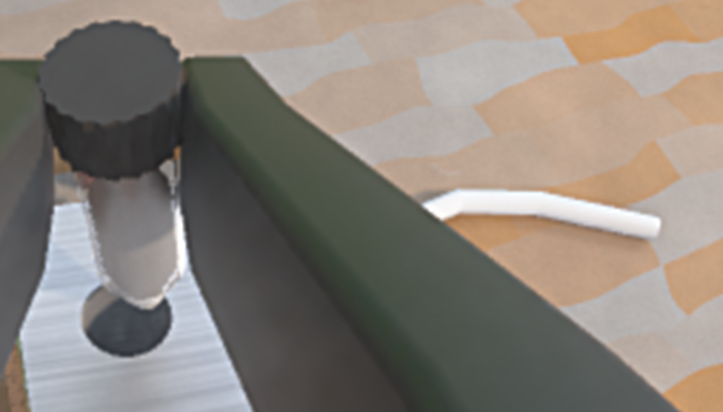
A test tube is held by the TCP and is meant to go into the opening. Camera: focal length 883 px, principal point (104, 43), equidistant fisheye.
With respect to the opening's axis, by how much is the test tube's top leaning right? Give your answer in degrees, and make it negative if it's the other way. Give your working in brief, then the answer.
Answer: Tip at (146, 300)
50 mm back along its center line: (115, 104)
If it were straight, that would be at (154, 102)
The difference has a component of 39.0 px left
At about 7.92 px/mm, that's 39.0 / 7.92 = 4.9 mm
Its top leans asin(4.9 / 50) = 6° that way, so its tip points right
Final answer: -6
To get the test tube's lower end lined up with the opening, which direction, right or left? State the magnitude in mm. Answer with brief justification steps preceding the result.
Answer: Tip at (146, 300), opening at (126, 316)
Gap along the axis ≈ 6.0 mm
Pushed straight in, it lands at (146, 317)
Its miss has a component of 19.6 px right
Scale that way ≈ 5.7 px/mm
Offset = 19.6 / 5.7 = 3.4 mm
Final answer: Left, 3.4 mm
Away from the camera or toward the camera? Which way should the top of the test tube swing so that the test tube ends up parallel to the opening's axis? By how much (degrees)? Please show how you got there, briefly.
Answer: Tip at (146, 300)
50 mm back along its center line: (115, 104)
If it were straight, that would be at (154, 102)
The difference has a component of 1.3 px toward the camera
At about 5.84 px/mm, that's 1.3 / 5.84 = 0.2 mm
Its top leans asin(0.2 / 50) = 0° that way
Final answer: 0°
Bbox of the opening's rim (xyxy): [80, 277, 172, 357]
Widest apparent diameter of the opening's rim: 92 px
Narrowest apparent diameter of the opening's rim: 79 px
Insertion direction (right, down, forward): [0.02, 0.72, 0.69]
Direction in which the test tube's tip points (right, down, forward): [0.12, 0.72, 0.69]
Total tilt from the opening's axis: 6°
